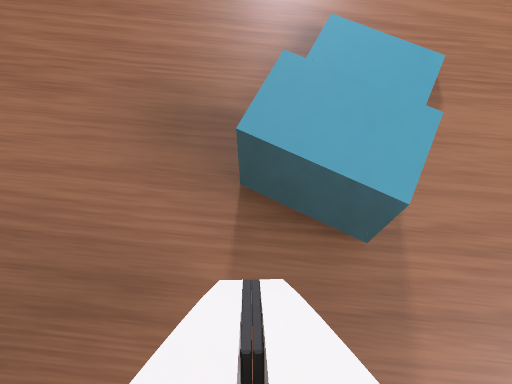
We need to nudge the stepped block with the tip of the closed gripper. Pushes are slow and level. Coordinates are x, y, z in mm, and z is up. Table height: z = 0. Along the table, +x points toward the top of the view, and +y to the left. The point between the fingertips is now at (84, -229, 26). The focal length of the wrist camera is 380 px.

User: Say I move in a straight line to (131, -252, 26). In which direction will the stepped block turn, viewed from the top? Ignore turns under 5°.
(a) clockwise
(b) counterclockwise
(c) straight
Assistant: c

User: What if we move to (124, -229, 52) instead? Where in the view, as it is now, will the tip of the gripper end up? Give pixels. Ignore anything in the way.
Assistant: (252, 141)
